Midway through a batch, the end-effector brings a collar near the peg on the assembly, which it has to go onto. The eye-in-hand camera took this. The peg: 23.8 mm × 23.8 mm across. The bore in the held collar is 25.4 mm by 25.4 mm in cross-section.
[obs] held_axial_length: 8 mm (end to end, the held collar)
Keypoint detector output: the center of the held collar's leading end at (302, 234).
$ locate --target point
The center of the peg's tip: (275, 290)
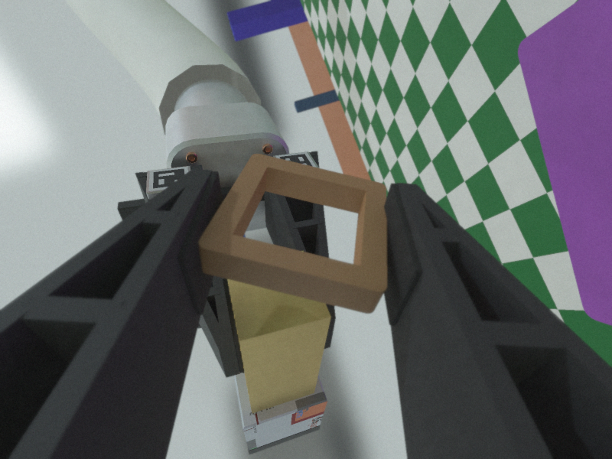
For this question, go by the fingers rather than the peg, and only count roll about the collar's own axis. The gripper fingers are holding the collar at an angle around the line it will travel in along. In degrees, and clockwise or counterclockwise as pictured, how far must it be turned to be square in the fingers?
9 degrees, counterclockwise
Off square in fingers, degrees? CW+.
+9°
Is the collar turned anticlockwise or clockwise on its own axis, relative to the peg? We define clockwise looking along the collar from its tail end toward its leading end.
clockwise
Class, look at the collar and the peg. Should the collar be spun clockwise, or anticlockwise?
anticlockwise
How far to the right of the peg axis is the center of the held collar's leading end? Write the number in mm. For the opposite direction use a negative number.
6.4
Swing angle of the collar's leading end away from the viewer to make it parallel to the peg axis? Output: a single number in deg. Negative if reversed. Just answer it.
1
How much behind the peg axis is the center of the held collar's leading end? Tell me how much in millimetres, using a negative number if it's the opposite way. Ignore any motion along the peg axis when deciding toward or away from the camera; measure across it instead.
2.0
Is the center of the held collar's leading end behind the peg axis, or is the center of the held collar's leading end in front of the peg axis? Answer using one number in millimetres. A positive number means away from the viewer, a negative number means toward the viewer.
2.0
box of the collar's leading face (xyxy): [198, 176, 377, 316]
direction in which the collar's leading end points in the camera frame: [-0.16, 0.72, 0.68]
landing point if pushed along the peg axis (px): (298, 285)
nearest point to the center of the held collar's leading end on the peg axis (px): (274, 239)
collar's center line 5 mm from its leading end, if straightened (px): (303, 218)
